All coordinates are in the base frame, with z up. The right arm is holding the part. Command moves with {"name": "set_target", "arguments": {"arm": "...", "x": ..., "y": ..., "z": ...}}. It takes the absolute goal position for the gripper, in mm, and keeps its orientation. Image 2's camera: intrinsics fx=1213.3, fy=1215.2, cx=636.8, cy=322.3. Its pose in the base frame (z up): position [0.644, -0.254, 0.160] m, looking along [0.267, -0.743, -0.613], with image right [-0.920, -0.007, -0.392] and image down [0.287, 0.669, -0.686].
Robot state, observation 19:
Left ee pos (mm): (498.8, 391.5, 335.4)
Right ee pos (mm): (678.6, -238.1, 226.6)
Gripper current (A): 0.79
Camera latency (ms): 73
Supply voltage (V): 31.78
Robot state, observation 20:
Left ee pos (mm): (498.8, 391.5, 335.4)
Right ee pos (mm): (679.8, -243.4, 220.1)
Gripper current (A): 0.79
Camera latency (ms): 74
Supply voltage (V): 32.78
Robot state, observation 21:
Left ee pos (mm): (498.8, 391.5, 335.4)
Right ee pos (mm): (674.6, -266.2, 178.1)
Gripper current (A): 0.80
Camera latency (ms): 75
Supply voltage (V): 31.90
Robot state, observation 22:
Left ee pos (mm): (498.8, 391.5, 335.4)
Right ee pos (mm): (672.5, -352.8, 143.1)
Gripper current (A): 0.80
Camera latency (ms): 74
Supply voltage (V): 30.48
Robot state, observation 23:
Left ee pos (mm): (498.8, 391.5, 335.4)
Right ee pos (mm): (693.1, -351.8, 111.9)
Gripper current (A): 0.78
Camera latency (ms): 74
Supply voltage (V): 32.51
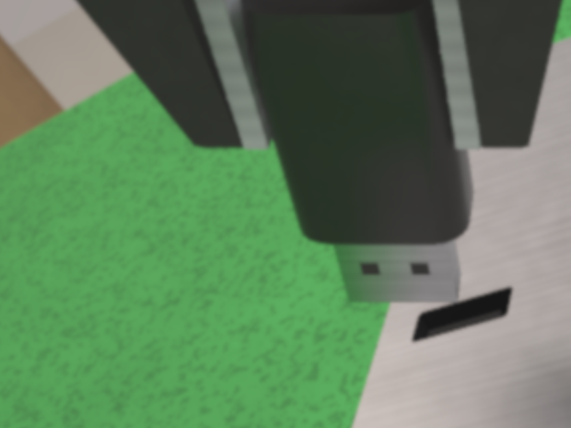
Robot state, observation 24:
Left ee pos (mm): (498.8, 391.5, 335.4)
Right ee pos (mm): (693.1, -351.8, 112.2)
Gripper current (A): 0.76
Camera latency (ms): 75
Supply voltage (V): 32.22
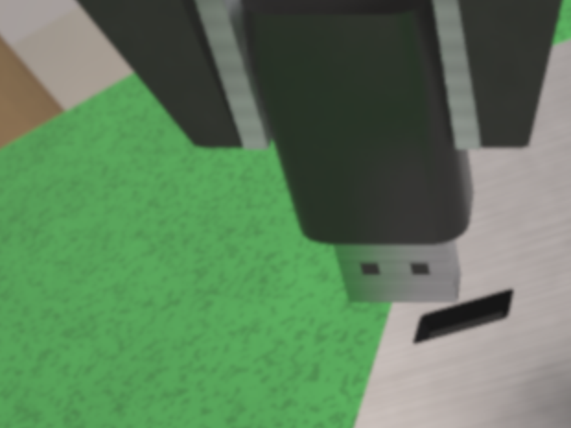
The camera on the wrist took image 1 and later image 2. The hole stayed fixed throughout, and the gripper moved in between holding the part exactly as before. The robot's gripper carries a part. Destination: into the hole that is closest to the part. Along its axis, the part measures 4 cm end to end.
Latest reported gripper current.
0.76 A
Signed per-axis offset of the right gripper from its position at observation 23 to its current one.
(0.0, 0.0, 0.3)
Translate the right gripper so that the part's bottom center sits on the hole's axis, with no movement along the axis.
{"name": "set_target", "arguments": {"arm": "right", "x": 691.0, "y": -355.3, "z": 112.2}}
